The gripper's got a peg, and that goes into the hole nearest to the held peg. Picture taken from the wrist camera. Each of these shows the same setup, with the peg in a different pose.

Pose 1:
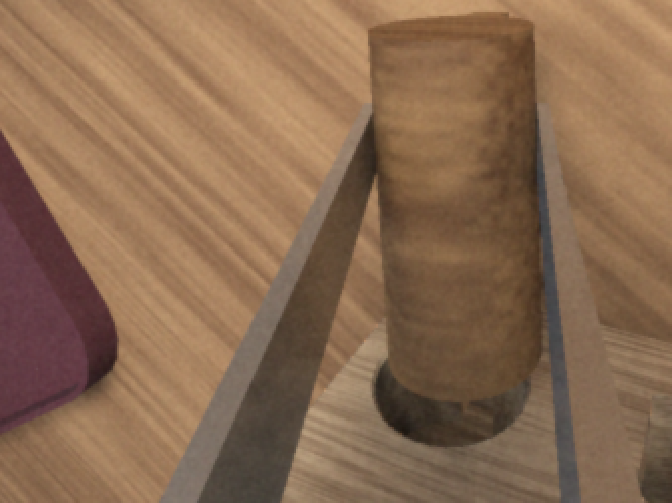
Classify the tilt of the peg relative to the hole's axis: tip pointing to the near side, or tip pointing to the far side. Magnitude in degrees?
Near side, 6°
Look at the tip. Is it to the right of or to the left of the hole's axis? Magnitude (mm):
Right, 2.7 mm
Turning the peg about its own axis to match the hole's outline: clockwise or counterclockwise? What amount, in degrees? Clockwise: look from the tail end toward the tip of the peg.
Counterclockwise, 1°
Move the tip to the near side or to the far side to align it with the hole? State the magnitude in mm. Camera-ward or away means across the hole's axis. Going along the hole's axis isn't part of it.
Far side, 1.9 mm

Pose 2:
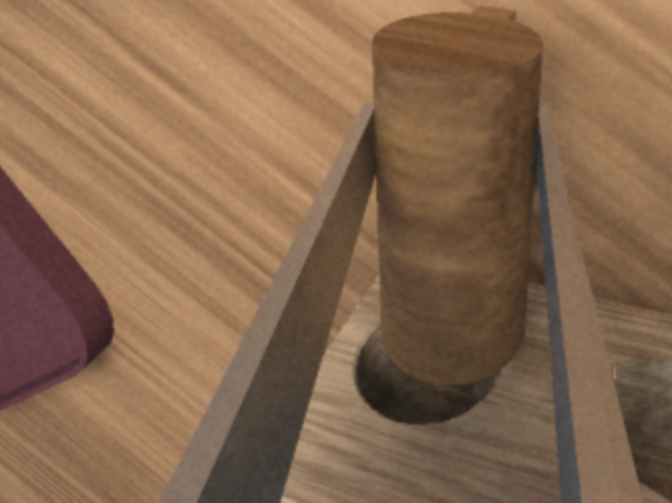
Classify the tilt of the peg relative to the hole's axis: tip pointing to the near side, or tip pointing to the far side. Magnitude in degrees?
Near side, 1°
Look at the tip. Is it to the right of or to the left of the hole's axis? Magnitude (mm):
Right, 6.0 mm
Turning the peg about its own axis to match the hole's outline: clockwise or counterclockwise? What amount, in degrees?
Counterclockwise, 3°
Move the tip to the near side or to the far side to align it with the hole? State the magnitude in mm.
Far side, 1.0 mm

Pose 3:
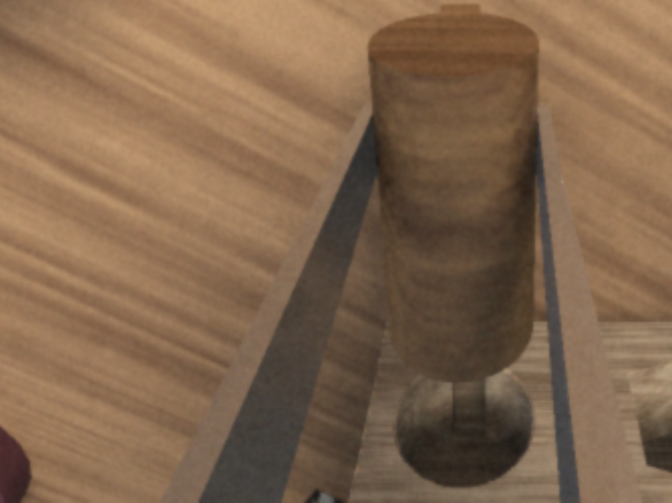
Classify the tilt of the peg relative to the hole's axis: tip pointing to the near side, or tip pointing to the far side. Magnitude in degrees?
0°
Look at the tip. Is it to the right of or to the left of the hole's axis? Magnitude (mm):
0.0 mm
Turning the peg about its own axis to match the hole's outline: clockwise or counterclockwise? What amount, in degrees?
0°
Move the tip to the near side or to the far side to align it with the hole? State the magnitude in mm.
0.0 mm

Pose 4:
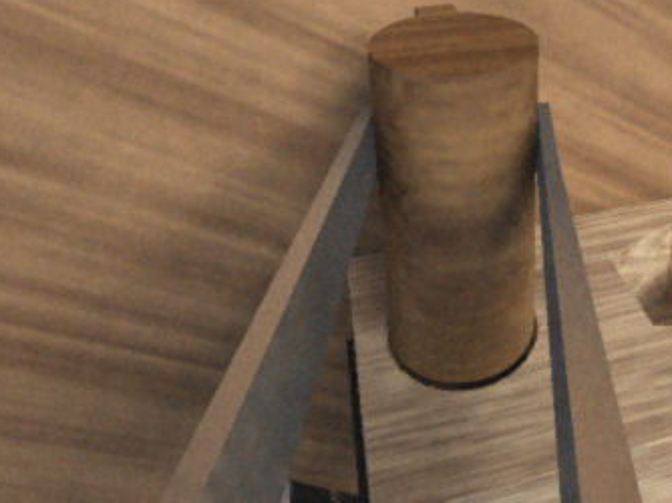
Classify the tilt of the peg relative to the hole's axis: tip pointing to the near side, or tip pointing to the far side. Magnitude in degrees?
0°
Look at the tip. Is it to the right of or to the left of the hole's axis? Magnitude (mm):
0.0 mm
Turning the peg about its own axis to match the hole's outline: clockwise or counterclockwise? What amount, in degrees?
0°
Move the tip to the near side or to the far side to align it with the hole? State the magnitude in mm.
Near side, 0.2 mm

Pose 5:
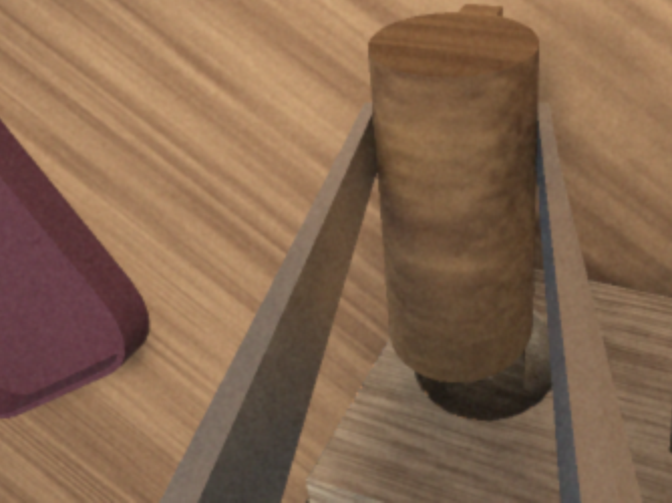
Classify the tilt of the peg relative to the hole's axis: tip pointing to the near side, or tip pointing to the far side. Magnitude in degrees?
0°
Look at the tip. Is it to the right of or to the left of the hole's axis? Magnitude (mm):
Left, 5.9 mm
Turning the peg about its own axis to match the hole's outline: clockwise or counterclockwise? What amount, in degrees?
Clockwise, 3°
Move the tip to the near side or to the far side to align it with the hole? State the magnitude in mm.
Near side, 1.1 mm

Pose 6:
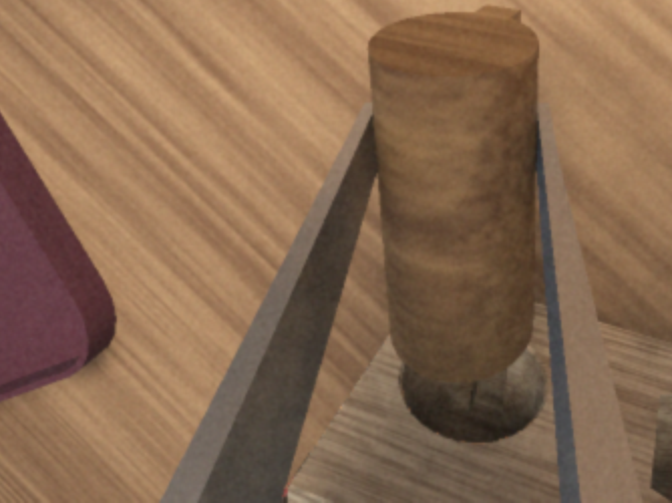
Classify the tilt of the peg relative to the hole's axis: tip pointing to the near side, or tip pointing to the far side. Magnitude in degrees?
Far side, 4°
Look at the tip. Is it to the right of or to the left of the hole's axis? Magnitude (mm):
Left, 4.1 mm
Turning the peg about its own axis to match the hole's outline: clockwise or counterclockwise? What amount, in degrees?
Counterclockwise, 8°
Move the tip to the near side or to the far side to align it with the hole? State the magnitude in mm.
Near side, 1.2 mm

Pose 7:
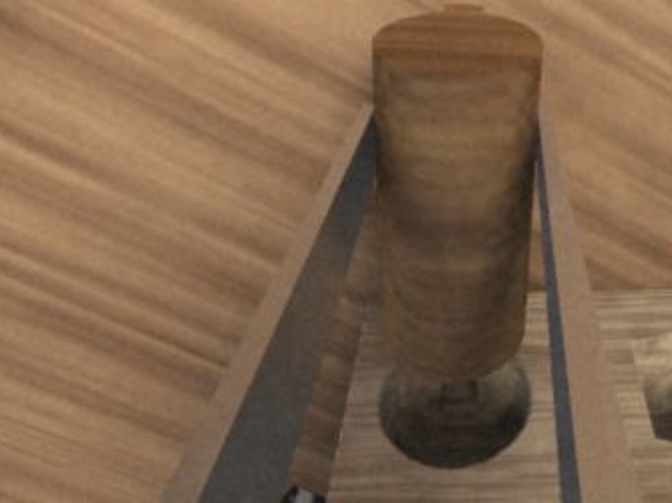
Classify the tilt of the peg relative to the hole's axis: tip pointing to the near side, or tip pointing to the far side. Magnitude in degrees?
0°
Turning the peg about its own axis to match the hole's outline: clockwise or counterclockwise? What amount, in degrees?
Counterclockwise, 2°
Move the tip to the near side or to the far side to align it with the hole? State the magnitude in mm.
Near side, 8.0 mm

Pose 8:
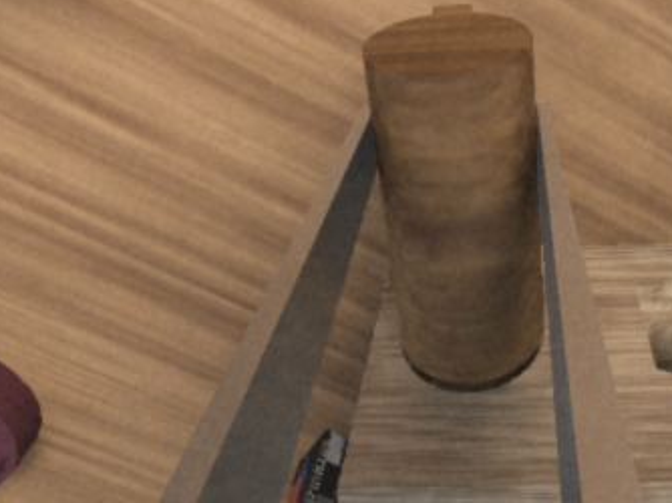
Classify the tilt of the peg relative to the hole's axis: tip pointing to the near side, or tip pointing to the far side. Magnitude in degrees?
0°
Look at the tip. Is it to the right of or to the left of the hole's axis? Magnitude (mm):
Right, 0.3 mm
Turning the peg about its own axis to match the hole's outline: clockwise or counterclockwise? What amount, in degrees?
Clockwise, 2°
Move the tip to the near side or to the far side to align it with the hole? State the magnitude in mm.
Far side, 6.7 mm
